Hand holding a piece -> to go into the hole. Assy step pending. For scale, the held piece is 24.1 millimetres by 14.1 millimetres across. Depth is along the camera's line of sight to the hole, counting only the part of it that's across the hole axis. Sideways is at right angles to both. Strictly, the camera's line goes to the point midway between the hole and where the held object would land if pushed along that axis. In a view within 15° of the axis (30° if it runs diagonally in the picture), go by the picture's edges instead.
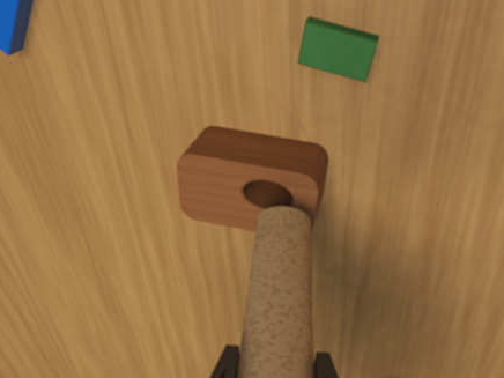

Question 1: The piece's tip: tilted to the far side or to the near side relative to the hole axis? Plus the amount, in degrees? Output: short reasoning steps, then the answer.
Tip at (284, 220)
50 mm back along its center line: (280, 290)
If it were straight, that would be at (255, 290)
The difference has a component of 8.1 px to the near side
At about 2.01 px/mm, that's 8.1 / 2.01 = 4.0 mm
Its back end leans asin(4.0 / 50) = 5° that way, so its tip points to the far side
So: far side, 5°
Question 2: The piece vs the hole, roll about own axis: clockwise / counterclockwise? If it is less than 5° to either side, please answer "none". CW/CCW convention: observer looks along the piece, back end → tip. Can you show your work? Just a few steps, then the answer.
Across its tip, its midline runs from (257, 218) to (310, 223)
Matched to the hole, that would run from (257, 218) to (310, 223)
So it's rolled about 0°
So: none
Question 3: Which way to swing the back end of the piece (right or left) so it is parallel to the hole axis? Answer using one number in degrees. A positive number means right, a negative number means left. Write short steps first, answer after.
Tip at (284, 220)
50 mm back along its center line: (280, 290)
If it were straight, that would be at (255, 290)
The difference has a component of 22.2 px right
At about 2.67 px/mm, that's 22.2 / 2.67 = 8.3 mm
Its back end leans asin(8.3 / 50) = 10° that way, so its tip points left
So: -10
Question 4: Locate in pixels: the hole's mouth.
(267, 196)
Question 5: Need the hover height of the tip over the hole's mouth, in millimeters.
17.7 mm
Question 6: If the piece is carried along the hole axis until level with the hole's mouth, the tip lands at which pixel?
(291, 201)
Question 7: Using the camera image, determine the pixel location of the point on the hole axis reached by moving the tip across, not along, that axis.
(257, 215)
